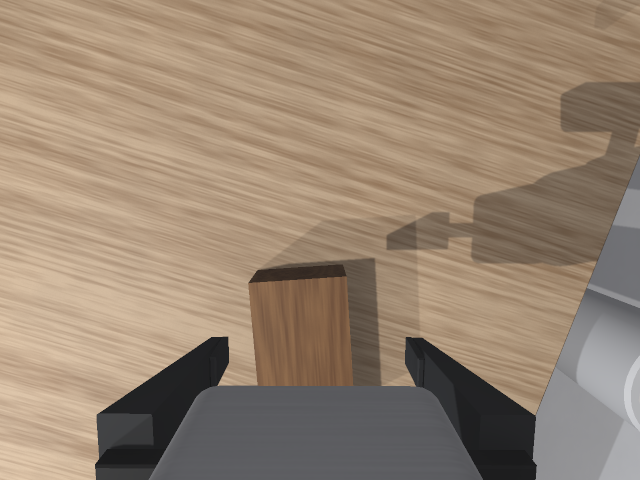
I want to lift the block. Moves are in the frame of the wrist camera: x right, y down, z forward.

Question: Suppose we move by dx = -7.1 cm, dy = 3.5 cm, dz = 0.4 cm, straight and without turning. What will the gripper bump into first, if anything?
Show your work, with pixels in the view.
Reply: Path of the gripper's tip: [317, 349] to [135, 436]
Height above the table: 15.8 cm to 15.8 cm
Nothing is in the way.
Answer: Nothing

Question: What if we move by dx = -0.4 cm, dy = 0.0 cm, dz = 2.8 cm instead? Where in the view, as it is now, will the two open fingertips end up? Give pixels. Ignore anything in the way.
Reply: [233, 332] and [383, 333]

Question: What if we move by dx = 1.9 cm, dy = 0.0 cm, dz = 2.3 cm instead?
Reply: [283, 335] and [437, 336]

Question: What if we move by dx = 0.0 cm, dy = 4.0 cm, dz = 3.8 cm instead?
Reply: [246, 412] and [388, 412]
